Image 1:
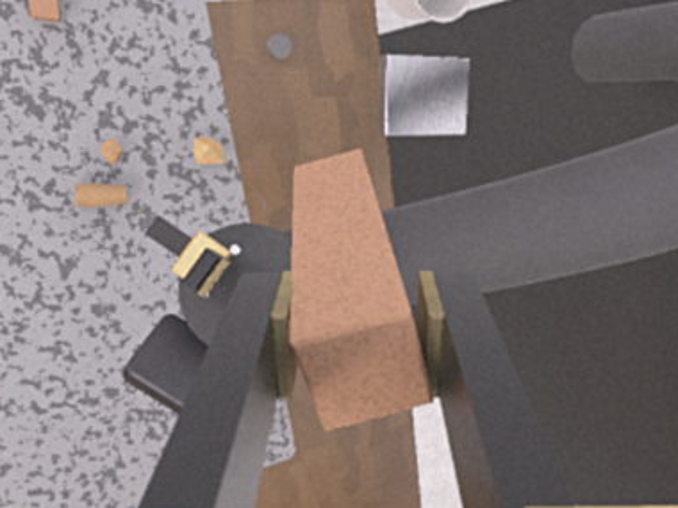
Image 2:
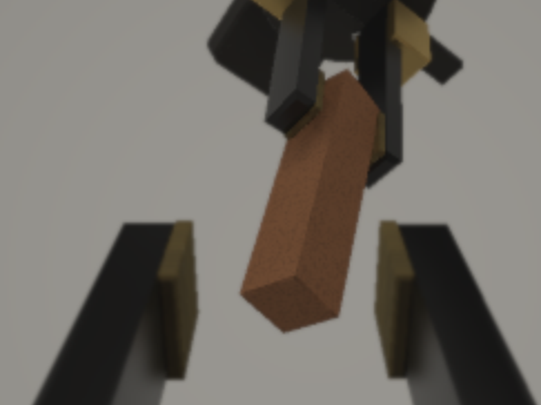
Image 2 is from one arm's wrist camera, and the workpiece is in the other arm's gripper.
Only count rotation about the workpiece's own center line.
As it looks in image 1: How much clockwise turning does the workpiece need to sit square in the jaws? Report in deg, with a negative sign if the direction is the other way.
14.7

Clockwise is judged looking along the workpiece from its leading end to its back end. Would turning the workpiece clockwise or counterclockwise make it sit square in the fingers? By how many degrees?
14.7° counterclockwise

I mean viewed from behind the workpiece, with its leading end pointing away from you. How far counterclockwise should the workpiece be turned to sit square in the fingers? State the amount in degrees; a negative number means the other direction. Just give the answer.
-14.7
